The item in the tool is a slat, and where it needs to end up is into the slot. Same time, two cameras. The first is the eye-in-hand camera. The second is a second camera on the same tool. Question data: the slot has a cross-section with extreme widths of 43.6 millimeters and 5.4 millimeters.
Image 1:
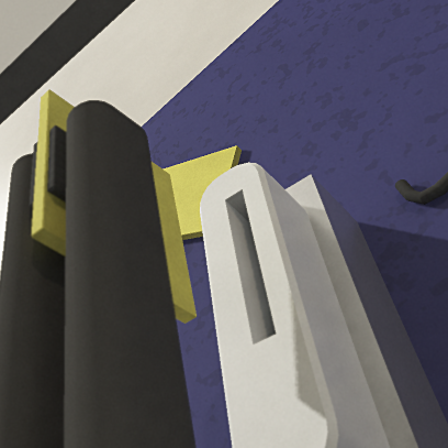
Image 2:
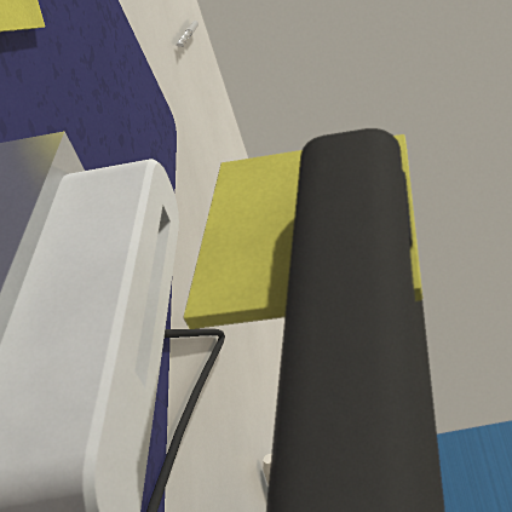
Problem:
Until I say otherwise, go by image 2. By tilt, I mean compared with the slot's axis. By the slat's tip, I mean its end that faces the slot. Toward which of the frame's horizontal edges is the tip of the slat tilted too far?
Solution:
Toward the top edge
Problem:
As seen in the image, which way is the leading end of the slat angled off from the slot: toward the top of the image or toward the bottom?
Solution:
top
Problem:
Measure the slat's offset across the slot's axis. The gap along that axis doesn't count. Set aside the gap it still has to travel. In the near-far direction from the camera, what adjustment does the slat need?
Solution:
Move it farther from the camera.
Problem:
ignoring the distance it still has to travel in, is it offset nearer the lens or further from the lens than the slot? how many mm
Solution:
nearer the lens, 5.4 mm
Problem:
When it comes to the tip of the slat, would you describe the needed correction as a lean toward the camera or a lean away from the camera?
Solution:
Toward
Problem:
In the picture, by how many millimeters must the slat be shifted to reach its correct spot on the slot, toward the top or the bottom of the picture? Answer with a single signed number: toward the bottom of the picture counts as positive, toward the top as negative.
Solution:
+7.6 mm
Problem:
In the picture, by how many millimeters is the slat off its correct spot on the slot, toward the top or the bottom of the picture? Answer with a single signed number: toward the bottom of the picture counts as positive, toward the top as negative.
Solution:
-7.6 mm
